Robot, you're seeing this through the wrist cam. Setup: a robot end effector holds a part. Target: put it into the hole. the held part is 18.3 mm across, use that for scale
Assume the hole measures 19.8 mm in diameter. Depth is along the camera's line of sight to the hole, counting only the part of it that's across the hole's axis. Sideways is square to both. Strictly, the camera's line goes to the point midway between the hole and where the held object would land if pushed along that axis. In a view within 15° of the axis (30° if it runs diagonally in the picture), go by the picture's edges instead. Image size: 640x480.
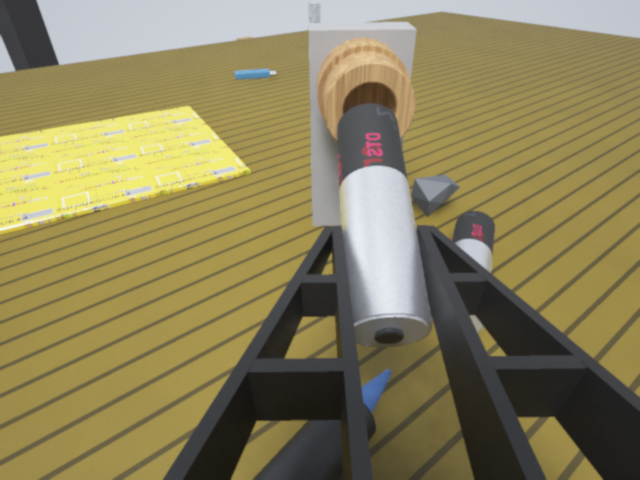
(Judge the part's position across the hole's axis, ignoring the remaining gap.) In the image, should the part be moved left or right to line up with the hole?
Right

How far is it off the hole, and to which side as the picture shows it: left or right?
2.7 mm to the left

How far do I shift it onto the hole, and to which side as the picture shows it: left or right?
2.7 mm to the right

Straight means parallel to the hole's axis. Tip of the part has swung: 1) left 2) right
2

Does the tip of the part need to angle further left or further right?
Further left

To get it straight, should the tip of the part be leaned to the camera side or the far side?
Lean it 17.1° to the far side.

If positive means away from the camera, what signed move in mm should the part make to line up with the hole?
+6.2 mm

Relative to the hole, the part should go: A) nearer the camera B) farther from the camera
B

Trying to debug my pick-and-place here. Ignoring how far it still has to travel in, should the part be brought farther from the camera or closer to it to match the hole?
Farther
